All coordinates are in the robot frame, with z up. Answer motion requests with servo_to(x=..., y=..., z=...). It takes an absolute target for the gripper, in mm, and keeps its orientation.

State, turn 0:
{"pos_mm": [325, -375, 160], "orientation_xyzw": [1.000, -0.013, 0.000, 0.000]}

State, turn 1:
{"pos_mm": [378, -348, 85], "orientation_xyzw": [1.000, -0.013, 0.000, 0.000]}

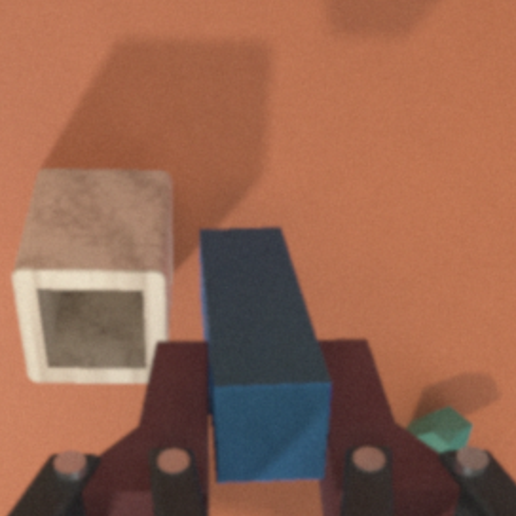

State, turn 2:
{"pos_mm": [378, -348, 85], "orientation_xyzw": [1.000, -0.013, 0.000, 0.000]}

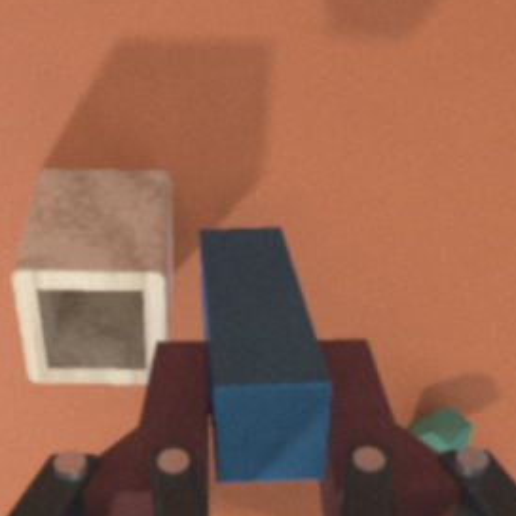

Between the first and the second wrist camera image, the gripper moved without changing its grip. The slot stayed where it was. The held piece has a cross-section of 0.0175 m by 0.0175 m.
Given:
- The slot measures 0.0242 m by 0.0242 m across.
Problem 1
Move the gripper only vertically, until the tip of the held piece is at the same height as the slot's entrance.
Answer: servo_to(x=378, y=-348, z=82)
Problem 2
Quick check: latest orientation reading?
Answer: [1.000, -0.013, 0.000, 0.000]
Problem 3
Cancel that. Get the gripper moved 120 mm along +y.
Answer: servo_to(x=378, y=-228, z=85)
